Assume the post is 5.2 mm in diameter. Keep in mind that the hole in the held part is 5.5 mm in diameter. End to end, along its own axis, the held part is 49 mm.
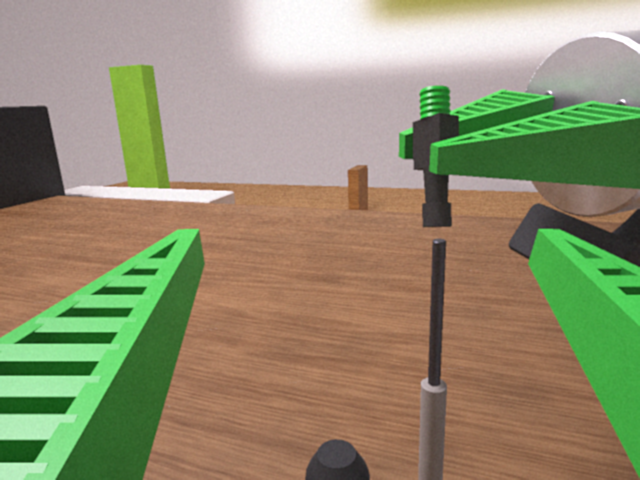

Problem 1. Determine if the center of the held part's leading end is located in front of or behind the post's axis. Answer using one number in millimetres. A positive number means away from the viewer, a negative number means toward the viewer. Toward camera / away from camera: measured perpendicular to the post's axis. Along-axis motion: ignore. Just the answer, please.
-8

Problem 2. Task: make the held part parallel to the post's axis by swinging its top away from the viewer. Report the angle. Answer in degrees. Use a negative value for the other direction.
-16.3

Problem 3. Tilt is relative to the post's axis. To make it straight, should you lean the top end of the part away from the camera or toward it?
toward

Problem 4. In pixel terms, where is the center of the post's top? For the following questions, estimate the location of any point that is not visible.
(439, 240)

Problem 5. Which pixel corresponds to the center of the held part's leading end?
(437, 227)

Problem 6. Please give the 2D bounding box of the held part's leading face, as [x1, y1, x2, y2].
[422, 226, 451, 227]

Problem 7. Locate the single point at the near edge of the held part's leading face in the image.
(436, 226)

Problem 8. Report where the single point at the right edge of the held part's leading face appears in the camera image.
(451, 226)

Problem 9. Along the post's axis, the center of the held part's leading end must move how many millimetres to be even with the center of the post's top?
7 mm

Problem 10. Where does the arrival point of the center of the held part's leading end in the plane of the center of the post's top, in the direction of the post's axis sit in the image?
(436, 246)

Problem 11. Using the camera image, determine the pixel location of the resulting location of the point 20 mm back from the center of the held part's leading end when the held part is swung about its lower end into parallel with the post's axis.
(439, 171)
